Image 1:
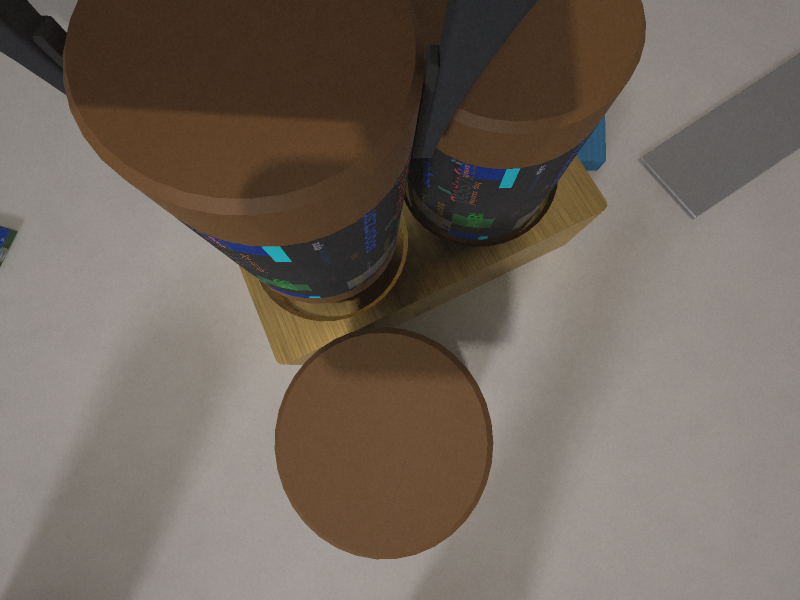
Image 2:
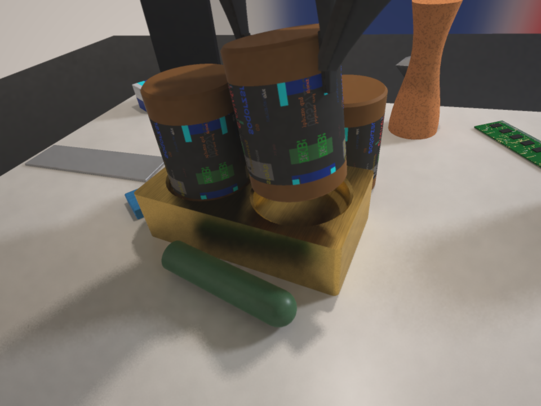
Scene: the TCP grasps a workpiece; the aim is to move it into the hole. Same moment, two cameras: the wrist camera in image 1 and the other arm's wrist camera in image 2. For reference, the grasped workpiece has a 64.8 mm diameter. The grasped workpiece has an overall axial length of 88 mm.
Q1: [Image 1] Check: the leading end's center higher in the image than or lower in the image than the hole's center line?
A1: Higher
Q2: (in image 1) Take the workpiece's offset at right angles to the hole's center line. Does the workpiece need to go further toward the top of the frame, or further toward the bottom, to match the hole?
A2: Further toward the bottom
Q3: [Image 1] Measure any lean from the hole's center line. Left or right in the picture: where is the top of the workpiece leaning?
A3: Right
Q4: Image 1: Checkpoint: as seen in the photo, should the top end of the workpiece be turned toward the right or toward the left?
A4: left
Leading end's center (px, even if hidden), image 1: [321, 229]
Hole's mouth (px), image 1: [329, 242]
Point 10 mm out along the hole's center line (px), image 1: [322, 234]
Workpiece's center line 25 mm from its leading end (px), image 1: [310, 202]
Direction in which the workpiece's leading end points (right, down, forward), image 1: [-0.07, 0.18, 0.98]
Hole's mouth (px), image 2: [300, 191]
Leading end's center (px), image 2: [298, 177]
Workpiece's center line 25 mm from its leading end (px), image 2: [293, 143]
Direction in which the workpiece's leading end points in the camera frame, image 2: [0.17, 0.83, 0.53]
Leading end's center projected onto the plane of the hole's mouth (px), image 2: [299, 192]
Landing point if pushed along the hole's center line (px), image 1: [329, 239]
